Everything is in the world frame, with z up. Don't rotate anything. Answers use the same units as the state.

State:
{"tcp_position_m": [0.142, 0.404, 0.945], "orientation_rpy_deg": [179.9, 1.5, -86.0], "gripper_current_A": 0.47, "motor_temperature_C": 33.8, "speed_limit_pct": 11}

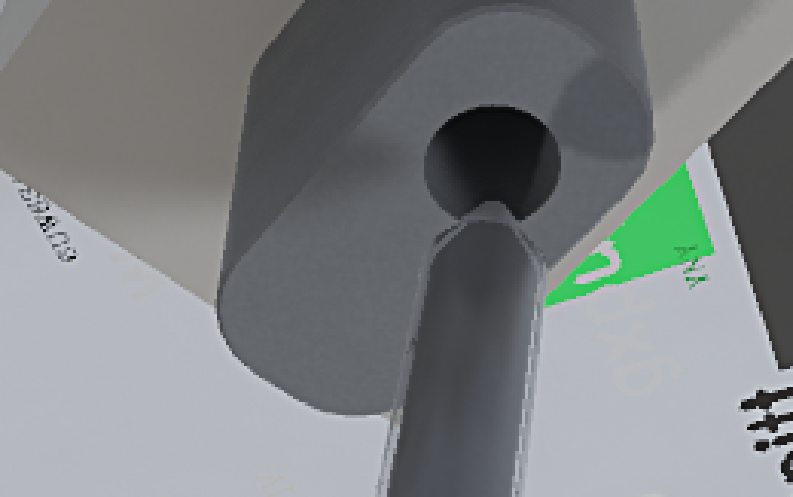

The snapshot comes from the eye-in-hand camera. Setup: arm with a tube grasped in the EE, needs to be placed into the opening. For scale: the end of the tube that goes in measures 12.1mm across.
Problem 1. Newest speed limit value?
11%
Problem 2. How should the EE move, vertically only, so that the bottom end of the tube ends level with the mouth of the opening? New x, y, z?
[0.142, 0.404, 0.934]
